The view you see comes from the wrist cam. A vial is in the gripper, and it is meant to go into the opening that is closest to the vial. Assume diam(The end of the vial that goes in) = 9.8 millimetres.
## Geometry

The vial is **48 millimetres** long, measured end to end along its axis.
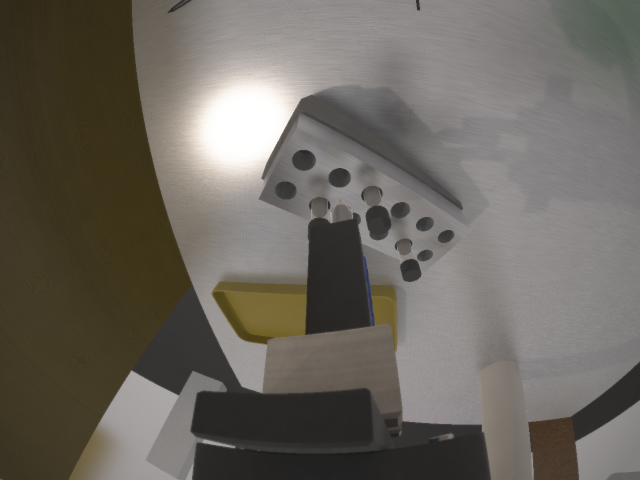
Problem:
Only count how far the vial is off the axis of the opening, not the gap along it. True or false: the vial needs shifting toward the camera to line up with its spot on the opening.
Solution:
False
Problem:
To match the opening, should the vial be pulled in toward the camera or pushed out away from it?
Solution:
Pushed out
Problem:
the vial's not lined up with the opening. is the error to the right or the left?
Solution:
to the left
